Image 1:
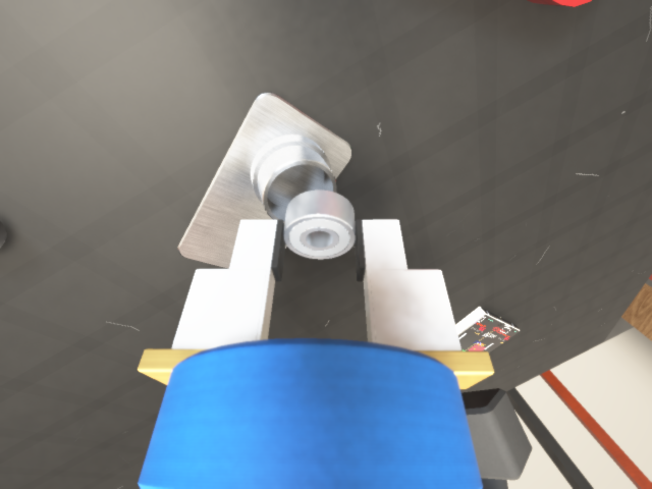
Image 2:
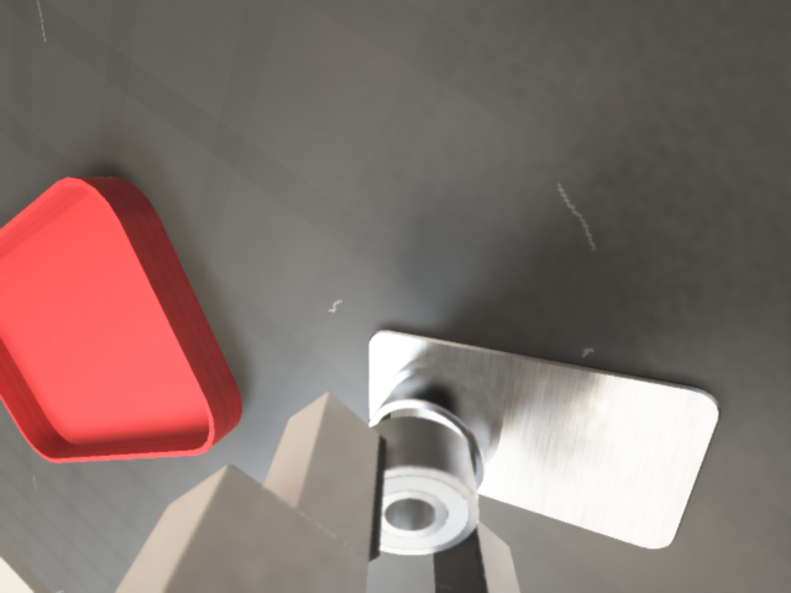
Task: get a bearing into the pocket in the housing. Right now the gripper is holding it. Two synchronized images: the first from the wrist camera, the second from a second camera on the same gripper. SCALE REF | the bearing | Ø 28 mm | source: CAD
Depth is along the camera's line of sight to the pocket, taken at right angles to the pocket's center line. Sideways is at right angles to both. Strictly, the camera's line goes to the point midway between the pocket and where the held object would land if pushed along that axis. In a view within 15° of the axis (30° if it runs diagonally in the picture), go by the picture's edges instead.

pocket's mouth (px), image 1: (301, 196)
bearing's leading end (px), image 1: (320, 215)
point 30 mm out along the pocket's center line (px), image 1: (322, 240)
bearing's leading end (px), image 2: (409, 461)
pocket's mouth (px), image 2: (421, 454)
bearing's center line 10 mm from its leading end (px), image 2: (410, 502)
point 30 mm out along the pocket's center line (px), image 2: (372, 562)
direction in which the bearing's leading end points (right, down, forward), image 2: [0.03, -0.44, 0.90]
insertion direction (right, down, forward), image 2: [0.38, -0.30, 0.88]
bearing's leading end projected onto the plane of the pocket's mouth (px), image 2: (423, 434)
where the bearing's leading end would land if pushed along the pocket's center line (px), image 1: (313, 202)
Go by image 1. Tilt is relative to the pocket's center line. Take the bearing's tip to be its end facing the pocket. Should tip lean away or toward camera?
away
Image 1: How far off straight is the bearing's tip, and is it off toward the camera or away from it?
5°, toward the camera
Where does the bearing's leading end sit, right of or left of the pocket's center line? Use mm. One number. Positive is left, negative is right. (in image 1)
-3.5
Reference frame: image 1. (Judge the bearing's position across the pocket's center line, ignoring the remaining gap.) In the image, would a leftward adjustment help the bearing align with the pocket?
Yes
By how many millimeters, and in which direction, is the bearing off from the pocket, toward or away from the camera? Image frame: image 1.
5.7 mm away from the camera
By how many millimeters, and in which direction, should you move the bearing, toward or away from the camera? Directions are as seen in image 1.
5.7 mm toward the camera
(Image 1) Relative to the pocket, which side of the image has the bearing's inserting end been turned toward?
Right
